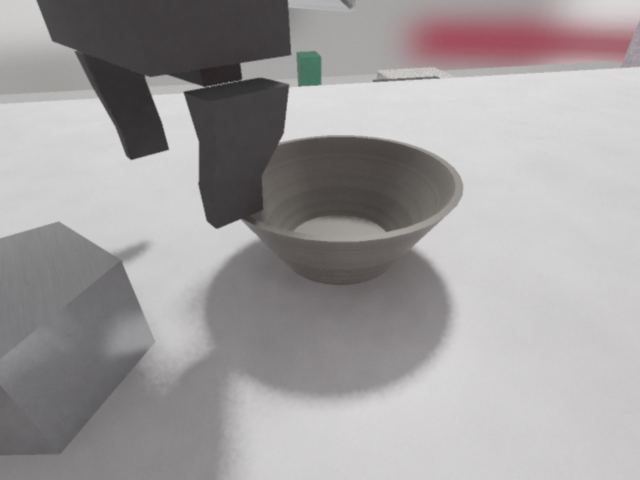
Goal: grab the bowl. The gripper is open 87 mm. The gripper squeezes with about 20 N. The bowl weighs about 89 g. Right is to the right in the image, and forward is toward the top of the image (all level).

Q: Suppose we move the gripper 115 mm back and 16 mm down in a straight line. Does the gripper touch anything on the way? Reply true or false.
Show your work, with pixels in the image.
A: Path of the gripper's tip: [184, 178] to [65, 429]
Height above the table: 45 mm to 29 mm
After 1 mm, a finger hits the bowl at [242, 219].
Answer: true
